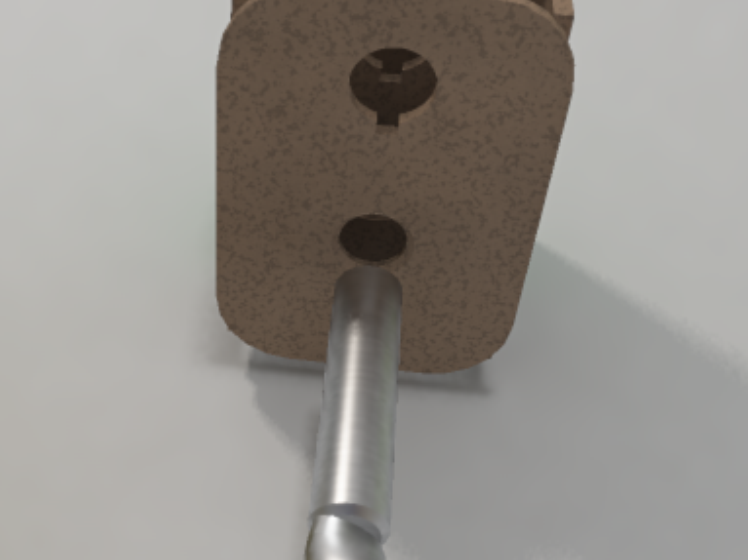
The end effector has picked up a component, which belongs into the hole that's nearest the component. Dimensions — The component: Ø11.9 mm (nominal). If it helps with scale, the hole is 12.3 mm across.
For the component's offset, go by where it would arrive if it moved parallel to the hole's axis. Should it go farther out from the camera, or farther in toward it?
Farther in toward the camera, 2 mm.
